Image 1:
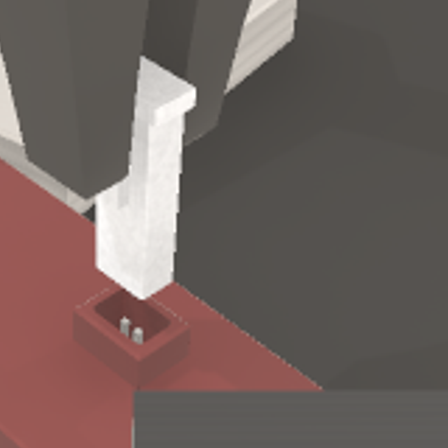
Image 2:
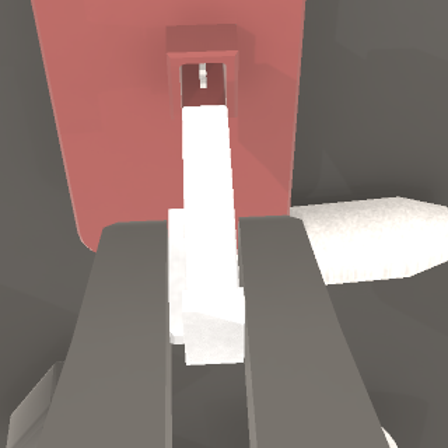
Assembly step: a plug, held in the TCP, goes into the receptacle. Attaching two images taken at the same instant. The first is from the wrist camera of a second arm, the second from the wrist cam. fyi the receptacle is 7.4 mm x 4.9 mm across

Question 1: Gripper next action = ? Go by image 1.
It's lined up and straight, so slide it straight in.
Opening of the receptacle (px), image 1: (131, 315)
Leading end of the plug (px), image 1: (133, 275)
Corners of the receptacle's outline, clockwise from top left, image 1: (90, 308), (124, 286), (173, 323), (139, 345)
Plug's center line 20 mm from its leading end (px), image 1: (140, 114)
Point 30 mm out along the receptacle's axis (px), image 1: (142, 75)
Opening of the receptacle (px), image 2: (203, 88)
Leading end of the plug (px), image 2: (205, 127)
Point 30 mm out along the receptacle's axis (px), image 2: (214, 341)
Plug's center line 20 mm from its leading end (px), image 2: (212, 296)
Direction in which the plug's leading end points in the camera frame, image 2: [-0.05, -0.69, 0.72]
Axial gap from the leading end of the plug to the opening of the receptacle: 6 mm
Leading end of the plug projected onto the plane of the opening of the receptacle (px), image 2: (203, 88)
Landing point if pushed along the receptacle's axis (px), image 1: (131, 315)
